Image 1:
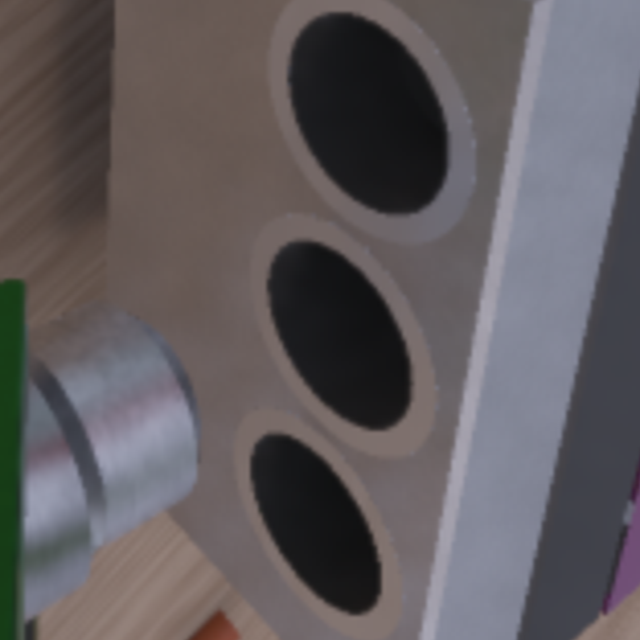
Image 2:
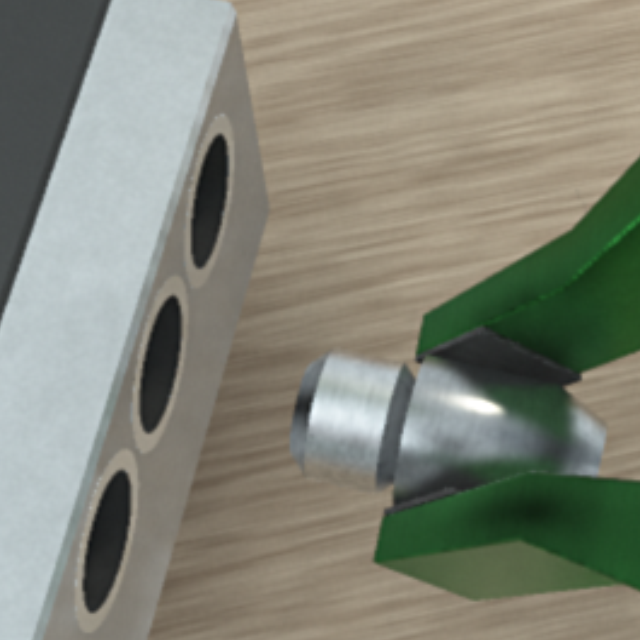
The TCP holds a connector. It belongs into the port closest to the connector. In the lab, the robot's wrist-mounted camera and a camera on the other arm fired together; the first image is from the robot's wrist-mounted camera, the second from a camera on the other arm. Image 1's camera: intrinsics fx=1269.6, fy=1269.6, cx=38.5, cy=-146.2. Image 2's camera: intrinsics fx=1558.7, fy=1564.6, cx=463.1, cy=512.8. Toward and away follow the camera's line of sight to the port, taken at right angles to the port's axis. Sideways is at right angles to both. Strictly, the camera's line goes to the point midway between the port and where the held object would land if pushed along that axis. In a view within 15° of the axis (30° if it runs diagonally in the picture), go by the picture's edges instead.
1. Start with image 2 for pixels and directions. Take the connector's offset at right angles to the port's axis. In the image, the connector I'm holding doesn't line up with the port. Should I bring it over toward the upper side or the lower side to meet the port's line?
upper
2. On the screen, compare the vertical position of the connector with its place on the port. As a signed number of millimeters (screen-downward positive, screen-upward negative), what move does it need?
-2.0 mm
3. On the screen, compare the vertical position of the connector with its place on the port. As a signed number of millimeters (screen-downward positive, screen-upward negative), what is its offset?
+2.0 mm
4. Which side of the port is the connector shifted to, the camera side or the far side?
The far side, 3.6 mm.
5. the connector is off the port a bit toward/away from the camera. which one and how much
away, 3.6 mm
